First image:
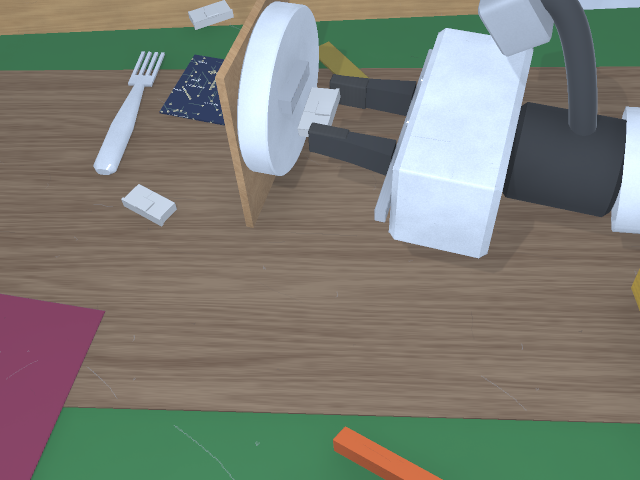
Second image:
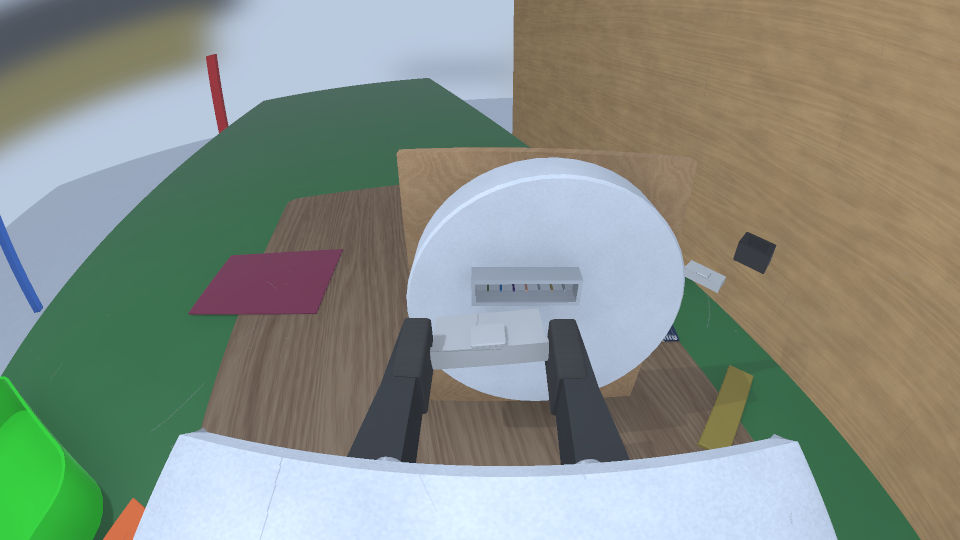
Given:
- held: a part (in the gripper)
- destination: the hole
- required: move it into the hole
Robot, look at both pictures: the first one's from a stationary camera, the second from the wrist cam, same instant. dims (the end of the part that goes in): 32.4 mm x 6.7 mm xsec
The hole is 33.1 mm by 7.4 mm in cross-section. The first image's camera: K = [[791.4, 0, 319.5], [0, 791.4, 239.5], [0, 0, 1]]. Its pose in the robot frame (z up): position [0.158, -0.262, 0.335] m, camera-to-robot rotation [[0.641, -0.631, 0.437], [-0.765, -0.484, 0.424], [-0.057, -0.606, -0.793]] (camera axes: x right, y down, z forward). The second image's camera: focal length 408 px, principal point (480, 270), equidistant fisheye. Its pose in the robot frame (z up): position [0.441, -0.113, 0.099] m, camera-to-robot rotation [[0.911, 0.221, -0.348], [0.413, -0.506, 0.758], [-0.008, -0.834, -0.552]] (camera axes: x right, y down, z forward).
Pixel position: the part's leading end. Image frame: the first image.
(305, 111)
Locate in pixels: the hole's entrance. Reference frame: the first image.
(300, 87)
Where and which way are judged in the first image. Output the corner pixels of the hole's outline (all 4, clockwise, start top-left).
(308, 64), (309, 74), (292, 111), (291, 101)
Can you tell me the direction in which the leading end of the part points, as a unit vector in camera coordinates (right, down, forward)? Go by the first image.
[-0.96, -0.14, 0.24]
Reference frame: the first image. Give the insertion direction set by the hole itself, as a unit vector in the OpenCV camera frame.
[-0.96, -0.19, 0.21]
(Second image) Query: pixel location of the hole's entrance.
(527, 293)
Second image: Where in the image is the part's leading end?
(488, 320)
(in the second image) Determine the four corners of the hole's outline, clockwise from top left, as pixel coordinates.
(475, 284), (578, 283), (575, 302), (475, 302)
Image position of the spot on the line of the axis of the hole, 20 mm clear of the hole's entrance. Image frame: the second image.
(532, 335)
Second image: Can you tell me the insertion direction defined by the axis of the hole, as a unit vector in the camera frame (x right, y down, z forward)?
[0.01, -0.55, 0.83]
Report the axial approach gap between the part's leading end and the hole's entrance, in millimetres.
6.3
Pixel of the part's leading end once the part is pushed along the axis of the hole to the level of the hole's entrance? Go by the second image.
(487, 308)
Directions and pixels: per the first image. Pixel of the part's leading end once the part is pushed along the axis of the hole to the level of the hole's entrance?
(295, 109)
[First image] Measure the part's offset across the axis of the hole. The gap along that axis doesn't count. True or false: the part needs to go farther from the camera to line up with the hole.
True
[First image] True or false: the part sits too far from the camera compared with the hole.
False
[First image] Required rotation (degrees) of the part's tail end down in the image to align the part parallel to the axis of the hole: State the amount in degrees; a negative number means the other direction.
3
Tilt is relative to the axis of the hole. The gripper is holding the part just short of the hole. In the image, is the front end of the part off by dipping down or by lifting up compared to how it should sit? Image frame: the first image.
down
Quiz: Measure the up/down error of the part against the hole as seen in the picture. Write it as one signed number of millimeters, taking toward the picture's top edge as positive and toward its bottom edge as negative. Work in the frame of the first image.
-13.1 mm
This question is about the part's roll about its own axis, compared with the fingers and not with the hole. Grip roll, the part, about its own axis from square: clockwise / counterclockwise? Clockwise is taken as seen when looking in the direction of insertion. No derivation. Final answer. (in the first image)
Counterclockwise
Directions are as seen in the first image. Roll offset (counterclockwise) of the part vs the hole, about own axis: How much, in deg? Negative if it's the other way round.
5
